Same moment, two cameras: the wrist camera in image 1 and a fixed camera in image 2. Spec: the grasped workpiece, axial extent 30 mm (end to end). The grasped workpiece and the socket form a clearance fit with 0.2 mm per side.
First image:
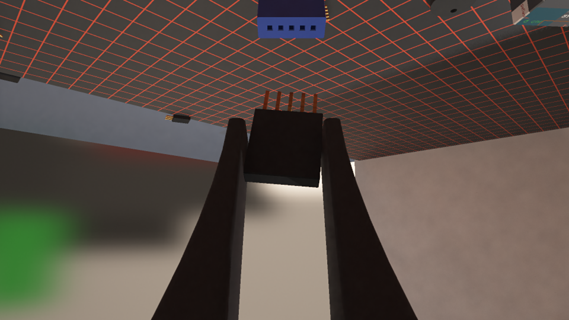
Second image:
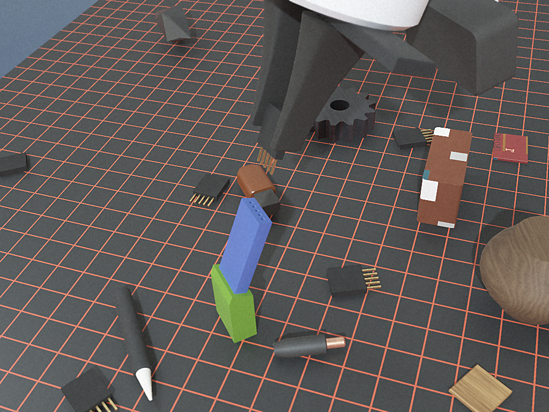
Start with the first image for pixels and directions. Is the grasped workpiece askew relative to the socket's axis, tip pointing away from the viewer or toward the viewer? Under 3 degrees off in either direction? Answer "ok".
ok
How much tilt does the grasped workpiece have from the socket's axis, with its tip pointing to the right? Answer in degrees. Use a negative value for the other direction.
5
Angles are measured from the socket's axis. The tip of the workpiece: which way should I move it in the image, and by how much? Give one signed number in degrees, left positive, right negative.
5°
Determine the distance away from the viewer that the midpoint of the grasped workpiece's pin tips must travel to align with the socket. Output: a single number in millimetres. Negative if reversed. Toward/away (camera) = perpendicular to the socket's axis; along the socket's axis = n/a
-3.7
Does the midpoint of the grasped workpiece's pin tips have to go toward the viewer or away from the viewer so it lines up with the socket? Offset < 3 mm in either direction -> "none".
toward
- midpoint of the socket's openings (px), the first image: (291, 28)
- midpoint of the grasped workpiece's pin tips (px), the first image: (291, 93)
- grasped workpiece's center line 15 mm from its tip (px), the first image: (286, 133)
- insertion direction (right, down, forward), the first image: [0.00, -0.84, 0.55]
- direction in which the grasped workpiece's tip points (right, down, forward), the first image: [0.10, -0.82, 0.56]
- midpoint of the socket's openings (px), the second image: (256, 210)
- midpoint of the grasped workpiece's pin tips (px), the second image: (264, 167)
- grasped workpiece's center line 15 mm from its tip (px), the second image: (273, 139)
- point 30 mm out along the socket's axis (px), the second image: (274, 159)
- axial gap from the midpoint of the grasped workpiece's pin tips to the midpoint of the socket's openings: 25.3 mm
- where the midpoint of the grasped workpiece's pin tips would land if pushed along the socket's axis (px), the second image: (250, 210)
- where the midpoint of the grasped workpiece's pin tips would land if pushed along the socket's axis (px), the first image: (290, 37)
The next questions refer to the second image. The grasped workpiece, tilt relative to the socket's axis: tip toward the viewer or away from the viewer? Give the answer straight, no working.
toward
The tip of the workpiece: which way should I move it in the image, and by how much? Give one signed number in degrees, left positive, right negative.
2°
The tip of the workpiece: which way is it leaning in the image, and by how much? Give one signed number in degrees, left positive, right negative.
-2°
